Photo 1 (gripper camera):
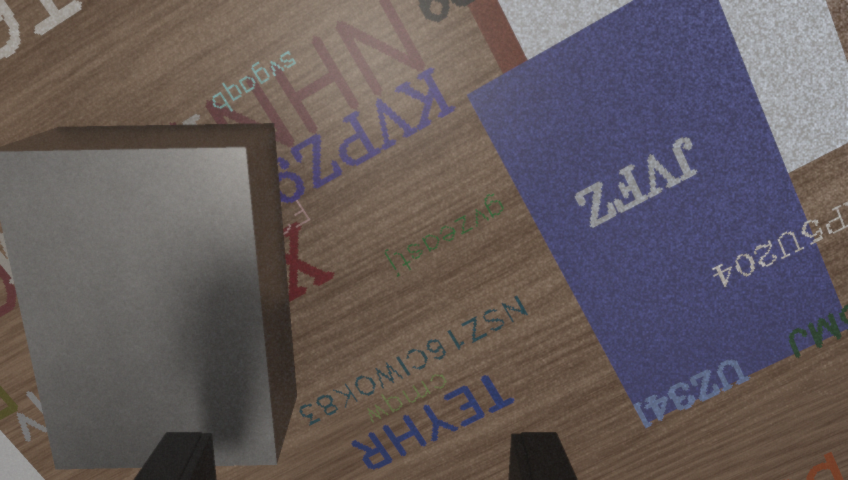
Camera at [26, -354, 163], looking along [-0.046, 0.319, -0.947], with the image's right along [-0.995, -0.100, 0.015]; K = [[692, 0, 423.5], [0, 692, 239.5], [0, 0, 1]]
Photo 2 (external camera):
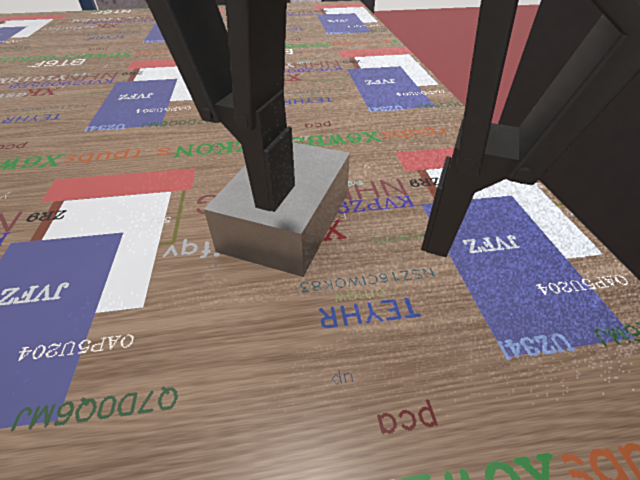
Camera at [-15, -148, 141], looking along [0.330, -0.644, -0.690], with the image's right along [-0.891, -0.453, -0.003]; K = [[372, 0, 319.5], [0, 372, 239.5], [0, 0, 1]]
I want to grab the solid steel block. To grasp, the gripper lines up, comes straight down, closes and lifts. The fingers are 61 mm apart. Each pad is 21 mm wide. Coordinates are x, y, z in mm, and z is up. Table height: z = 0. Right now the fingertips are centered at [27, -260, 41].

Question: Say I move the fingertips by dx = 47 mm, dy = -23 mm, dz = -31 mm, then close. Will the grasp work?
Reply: Yes

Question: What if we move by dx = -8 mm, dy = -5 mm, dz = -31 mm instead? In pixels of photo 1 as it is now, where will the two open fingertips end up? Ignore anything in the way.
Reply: [282, 381] and [525, 381]
